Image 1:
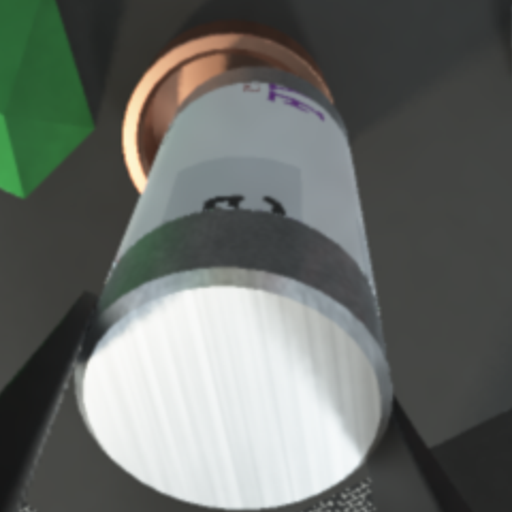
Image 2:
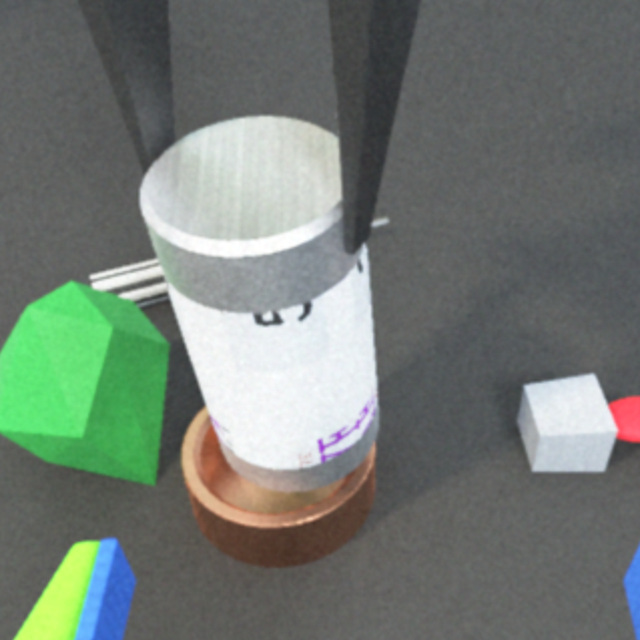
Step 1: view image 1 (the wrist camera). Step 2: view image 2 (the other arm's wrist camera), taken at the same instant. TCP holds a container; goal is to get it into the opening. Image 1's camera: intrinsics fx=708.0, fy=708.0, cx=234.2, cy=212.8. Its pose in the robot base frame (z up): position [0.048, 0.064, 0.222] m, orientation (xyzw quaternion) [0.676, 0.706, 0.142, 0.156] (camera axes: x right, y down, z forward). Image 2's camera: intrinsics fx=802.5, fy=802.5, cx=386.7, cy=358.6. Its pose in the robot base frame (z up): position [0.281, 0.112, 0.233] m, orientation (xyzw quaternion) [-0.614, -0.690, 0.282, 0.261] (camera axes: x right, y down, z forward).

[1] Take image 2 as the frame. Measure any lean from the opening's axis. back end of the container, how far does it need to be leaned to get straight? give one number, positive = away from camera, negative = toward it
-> +4°

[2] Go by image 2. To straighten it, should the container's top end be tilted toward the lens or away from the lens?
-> Away from the lens, 4 degrees.

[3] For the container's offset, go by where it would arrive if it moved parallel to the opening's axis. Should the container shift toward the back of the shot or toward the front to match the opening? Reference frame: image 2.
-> Toward the back

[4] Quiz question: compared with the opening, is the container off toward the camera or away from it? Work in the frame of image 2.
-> Toward it

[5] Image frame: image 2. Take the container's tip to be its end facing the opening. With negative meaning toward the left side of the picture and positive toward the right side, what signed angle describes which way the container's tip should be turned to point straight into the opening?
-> -3°

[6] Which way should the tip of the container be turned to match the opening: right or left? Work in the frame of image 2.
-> Left

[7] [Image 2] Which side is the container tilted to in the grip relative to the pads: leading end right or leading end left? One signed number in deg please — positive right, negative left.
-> 1
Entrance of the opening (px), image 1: [231, 144]
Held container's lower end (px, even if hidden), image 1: [256, 153]
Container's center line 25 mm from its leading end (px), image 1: [252, 193]
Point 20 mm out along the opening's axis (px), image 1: [228, 168]
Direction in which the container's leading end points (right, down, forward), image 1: [0.07, -0.48, 0.87]
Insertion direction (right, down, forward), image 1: [0.03, -0.41, 0.91]
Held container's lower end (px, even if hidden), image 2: [299, 427]
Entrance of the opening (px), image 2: [278, 443]
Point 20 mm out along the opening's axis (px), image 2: [273, 404]
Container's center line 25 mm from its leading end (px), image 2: [290, 378]
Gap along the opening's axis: 8.9 mm
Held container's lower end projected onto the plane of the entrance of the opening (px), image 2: [301, 444]
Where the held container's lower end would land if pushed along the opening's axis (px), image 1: [256, 143]
